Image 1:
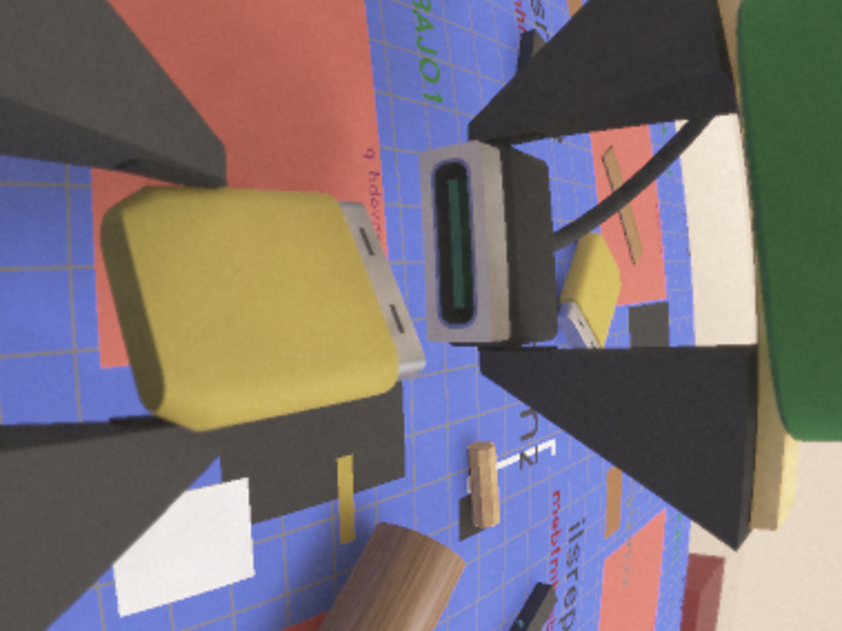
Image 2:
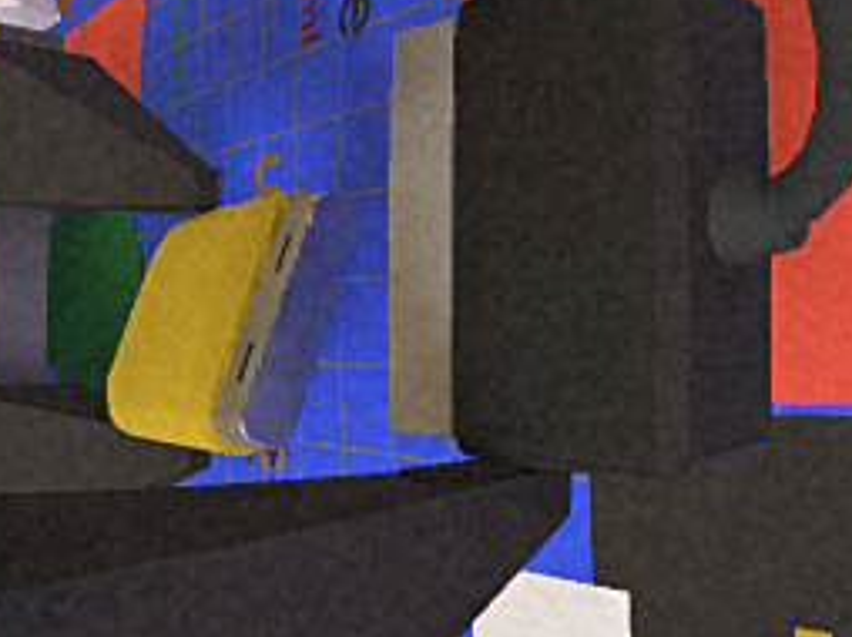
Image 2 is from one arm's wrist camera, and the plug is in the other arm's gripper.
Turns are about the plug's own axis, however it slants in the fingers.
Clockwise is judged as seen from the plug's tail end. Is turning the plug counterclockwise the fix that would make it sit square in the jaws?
no

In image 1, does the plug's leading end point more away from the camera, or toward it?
away

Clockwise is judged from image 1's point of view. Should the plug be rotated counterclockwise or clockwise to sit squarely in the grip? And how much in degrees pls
clockwise, 23 deg
